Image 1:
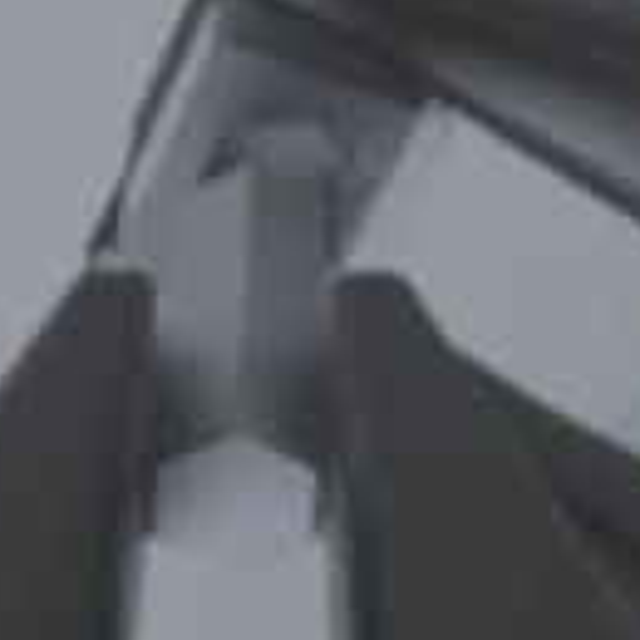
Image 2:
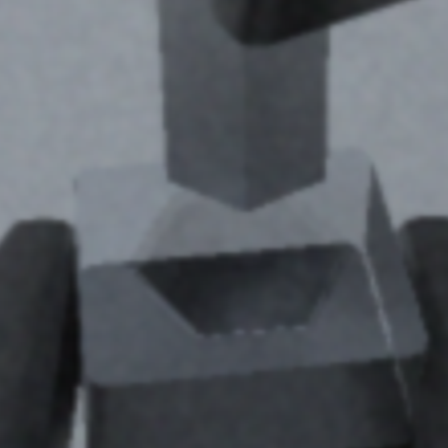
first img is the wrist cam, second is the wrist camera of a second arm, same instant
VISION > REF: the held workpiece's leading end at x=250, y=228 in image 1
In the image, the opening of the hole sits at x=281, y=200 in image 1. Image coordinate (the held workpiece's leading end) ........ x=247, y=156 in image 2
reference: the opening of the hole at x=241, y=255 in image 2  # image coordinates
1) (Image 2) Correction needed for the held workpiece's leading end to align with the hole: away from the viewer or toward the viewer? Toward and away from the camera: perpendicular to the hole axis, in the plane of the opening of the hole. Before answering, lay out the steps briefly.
Image 2: leading end at x=247, y=156, hole at x=241, y=255
Image 1: leading end at x=250, y=228, hole at x=281, y=200
Let g be the gap along the axis, d the offset away from image 2's camera, and s the offset to the right in image 2
s ≈ 0.2 mm
In image 2 it looks 6.8 mm out along the axis: 0.7 g + 0.71 d = 6.8
In image 1 it looks 2.1 mm out along the axis: 0.53 g - 0.46 d - 0.71 s = 2.1
Solving: g = 6.8 mm, d = 2.9 mm
=> Toward
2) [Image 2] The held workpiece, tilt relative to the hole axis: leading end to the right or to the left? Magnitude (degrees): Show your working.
Leading end at x=247, y=156
10 mm back along its center line: x=245, y=44
If it were straight, that would be at x=251, y=44
The difference has a component of 5.8 px to the left
At about 14.77 px/mm, that's 5.8 / 14.77 = 0.4 mm
Its tail end leans asin(0.4 / 10) = 2° that way, so its leading end points to the right
=> 2° right
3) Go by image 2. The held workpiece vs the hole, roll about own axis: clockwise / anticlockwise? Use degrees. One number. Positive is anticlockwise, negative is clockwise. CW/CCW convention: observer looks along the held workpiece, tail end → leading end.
21
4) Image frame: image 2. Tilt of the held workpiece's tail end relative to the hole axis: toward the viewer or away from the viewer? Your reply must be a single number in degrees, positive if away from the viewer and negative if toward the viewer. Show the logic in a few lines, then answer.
If it were straight, the held workpiece would be seen about 48° from end-on
It's seen about 48° from end-on
Its tail end leans 48 - 48 = 0°
=> 0
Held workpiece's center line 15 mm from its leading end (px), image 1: x=243, y=354
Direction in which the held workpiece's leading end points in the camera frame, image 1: [-0.04, -0.42, 0.91]
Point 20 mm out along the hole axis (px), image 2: x=248, y=31
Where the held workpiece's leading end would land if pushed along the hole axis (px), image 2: x=244, y=225
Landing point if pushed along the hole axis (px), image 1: x=251, y=182
